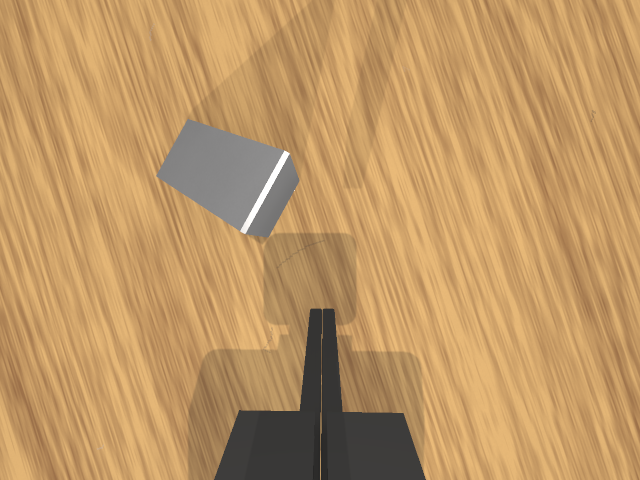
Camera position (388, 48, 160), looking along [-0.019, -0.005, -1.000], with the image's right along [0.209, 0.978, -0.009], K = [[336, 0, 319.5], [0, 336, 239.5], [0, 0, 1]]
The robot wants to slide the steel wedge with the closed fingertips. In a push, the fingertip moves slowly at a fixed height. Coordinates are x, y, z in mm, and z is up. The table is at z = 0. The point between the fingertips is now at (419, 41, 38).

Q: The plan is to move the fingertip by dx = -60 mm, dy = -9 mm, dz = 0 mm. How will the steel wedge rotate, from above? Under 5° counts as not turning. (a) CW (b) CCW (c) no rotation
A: b

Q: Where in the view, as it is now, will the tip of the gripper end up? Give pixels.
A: (264, 176)

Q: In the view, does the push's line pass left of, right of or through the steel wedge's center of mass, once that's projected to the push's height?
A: Right of it

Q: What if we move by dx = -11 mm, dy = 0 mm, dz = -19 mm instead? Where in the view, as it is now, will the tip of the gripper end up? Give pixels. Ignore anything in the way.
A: (316, 295)

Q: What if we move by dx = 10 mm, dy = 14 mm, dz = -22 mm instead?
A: (359, 336)

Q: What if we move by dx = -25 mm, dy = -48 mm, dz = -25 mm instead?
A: (203, 286)

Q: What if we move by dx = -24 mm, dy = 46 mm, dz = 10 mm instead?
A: (443, 242)

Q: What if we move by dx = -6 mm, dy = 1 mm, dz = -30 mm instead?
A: (322, 302)
